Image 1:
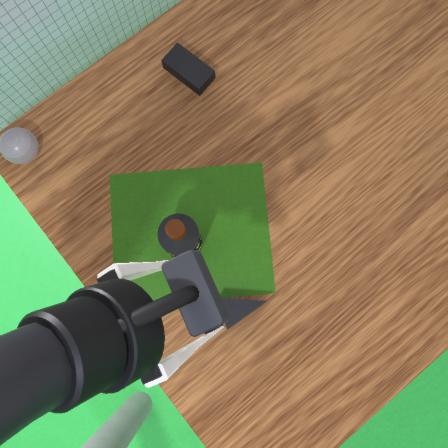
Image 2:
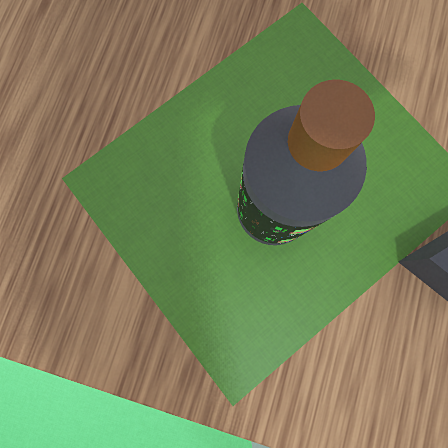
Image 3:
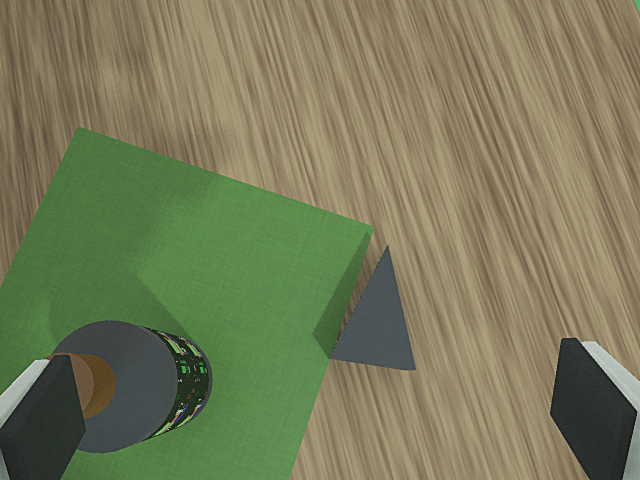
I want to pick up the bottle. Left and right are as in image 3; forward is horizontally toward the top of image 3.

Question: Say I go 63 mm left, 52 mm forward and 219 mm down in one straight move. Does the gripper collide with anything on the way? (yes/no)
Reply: yes
